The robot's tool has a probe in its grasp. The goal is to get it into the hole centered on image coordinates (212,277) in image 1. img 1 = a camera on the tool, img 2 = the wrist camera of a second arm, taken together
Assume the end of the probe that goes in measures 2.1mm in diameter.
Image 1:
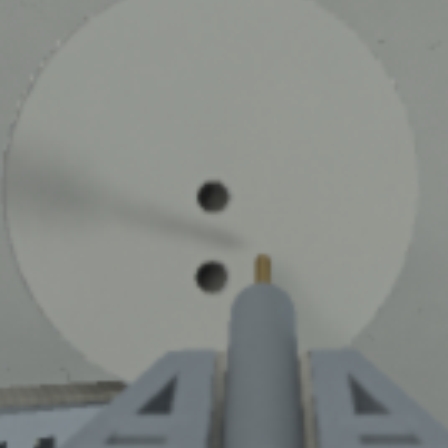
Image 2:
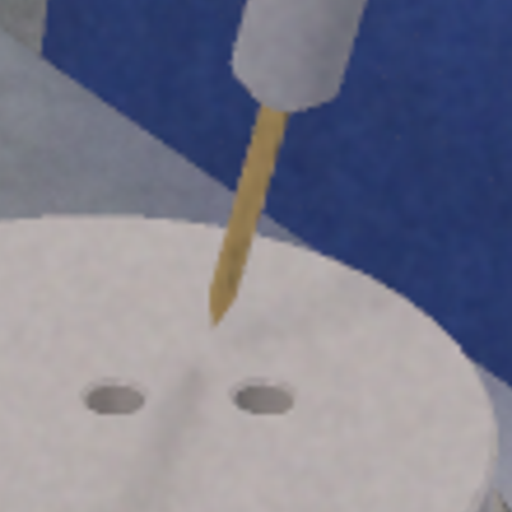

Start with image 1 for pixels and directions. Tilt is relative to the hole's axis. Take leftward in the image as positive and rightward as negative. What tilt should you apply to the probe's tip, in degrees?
10.8°
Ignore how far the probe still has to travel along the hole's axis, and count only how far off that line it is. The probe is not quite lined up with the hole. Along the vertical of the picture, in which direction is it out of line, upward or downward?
Upward
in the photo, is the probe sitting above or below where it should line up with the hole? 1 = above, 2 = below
1
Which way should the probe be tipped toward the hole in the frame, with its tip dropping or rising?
dropping
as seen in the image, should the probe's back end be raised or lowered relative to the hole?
it should be raised.
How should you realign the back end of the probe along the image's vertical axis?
Tilt it up
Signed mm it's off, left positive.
-6.6 mm
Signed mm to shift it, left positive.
6.6 mm
